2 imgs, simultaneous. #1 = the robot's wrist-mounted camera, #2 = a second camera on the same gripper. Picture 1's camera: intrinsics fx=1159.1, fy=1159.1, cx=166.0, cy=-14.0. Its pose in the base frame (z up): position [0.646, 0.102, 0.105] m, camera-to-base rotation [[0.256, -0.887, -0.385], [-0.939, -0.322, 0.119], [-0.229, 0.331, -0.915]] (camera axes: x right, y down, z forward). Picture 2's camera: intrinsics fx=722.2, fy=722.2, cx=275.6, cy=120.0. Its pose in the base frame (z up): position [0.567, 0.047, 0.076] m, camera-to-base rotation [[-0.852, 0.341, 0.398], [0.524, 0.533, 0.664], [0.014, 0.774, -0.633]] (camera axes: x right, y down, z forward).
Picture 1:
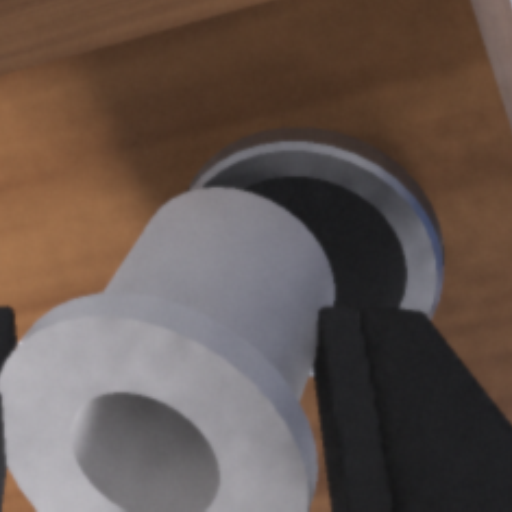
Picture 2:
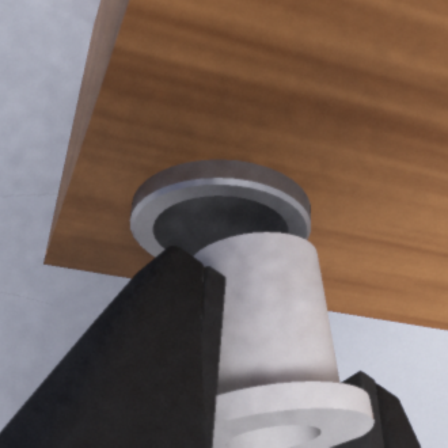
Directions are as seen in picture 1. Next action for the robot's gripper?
Tilt the grasped part's back end 6.1° right and 3.7° toward the camera, pivoting on its leading end. Move the grasped part 4.0 mm right and 0.8 mm toward the camera. Then guide it straight in.
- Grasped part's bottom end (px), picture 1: (235,275)
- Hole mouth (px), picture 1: (303,267)
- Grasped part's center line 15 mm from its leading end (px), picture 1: (152,440)
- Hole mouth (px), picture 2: (221,233)
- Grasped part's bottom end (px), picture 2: (252,263)
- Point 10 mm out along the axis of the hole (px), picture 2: (217,332)
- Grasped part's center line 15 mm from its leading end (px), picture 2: (271,423)
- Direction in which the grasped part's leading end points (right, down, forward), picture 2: [-0.13, -0.80, 0.59]
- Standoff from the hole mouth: 1.9 mm
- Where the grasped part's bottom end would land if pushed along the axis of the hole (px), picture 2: (252,246)
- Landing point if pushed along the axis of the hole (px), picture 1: (240,259)
